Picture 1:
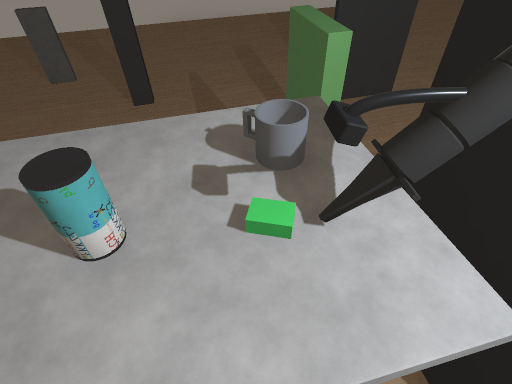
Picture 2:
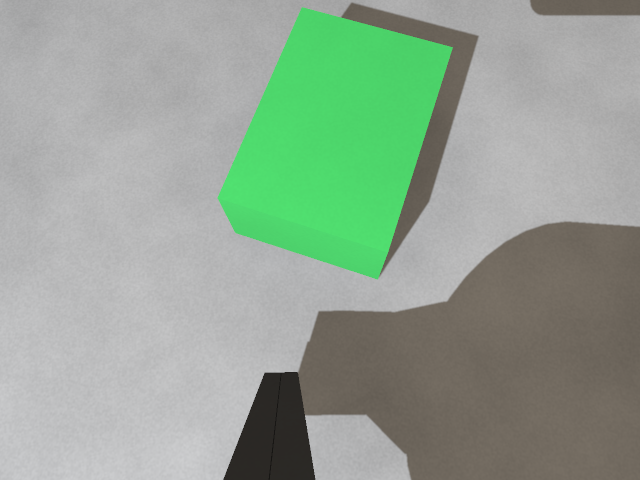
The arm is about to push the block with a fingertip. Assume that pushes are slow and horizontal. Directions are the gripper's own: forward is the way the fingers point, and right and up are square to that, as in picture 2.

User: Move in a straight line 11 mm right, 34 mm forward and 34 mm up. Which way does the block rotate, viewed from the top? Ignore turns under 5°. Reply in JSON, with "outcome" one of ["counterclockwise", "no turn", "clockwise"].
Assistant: {"outcome": "no turn"}

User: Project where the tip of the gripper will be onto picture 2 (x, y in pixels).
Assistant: [327, 194]

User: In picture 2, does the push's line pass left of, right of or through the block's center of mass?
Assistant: Through it

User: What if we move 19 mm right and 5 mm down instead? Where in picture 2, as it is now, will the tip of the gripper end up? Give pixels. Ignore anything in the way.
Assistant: [366, 407]

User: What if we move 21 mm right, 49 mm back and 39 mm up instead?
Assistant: [428, 425]

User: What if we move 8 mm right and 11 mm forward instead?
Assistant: [319, 357]
